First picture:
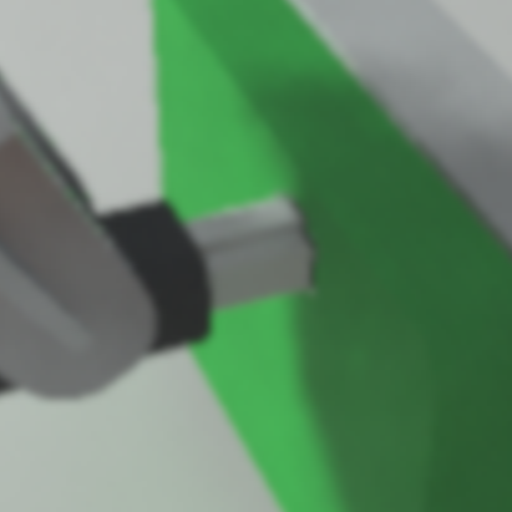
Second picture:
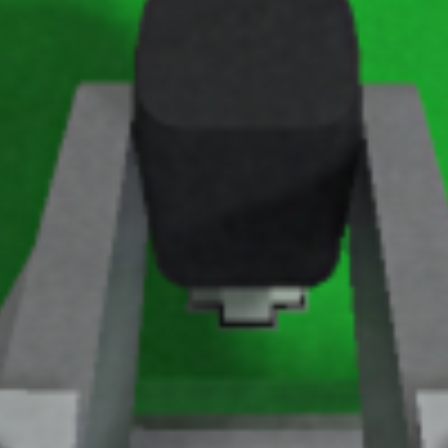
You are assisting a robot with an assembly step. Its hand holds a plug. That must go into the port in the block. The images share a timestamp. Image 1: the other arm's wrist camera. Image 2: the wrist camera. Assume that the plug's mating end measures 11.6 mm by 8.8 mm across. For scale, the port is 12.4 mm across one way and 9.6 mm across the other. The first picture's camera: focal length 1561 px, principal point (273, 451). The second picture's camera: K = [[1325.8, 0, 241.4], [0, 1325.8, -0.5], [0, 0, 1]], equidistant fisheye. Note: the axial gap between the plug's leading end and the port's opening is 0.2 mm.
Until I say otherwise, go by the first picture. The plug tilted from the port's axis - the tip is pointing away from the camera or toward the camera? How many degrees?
0.0°
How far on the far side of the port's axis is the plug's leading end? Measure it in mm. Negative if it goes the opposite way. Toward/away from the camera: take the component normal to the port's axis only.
0.1
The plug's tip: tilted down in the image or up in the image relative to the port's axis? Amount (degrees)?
0.0°
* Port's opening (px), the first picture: (295, 241)
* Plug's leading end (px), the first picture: (294, 242)
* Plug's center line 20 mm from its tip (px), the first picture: (152, 277)
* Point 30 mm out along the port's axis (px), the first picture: (79, 294)
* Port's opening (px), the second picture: (247, 276)
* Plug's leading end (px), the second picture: (247, 274)
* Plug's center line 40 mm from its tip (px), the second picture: (247, 109)
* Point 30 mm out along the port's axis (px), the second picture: (247, 162)
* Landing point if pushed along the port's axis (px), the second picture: (247, 274)
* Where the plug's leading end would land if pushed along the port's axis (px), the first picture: (295, 242)
